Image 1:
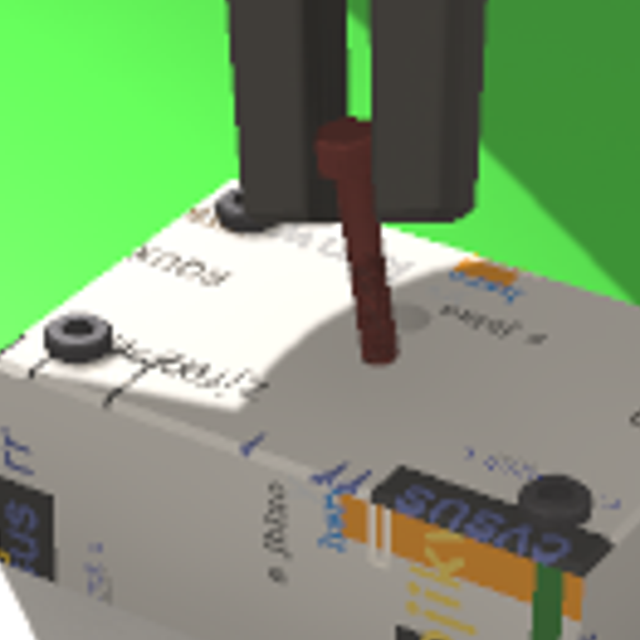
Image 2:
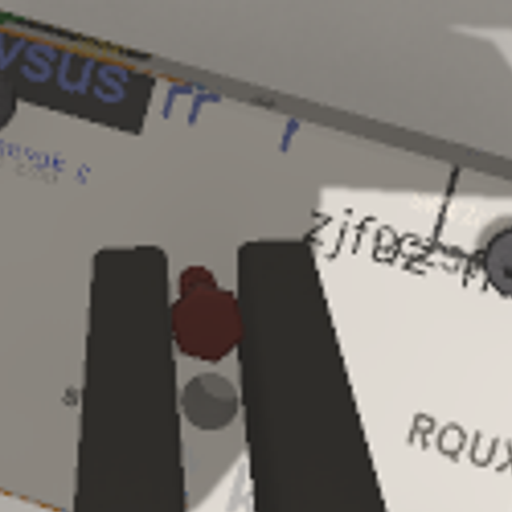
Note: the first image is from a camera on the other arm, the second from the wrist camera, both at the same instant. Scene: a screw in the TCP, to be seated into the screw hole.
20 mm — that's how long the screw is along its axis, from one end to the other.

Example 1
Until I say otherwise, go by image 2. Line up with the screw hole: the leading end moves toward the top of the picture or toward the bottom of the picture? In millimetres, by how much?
Down, 9.5 mm
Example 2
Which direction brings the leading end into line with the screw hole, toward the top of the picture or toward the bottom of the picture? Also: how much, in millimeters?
Down, 9.5 mm
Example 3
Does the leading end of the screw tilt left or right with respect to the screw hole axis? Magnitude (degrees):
Left, 9 degrees
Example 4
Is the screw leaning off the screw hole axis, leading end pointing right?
No
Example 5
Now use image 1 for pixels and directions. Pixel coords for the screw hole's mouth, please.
(402, 317)
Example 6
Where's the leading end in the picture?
(381, 357)
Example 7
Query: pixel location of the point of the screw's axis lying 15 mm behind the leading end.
(354, 185)
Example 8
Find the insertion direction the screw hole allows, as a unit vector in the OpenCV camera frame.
[0.02, 0.79, 0.61]
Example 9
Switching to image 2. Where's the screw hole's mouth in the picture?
(209, 401)
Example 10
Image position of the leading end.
(196, 284)
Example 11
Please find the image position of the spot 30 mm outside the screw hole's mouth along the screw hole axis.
(157, 499)
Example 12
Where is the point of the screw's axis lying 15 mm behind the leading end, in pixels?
(204, 315)
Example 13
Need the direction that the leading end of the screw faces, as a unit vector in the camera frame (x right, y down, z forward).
[0.02, -0.10, 0.99]
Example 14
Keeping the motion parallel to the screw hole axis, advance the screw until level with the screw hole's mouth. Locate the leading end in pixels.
(199, 280)
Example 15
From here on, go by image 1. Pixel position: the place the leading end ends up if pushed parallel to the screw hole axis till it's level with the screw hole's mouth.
(380, 380)
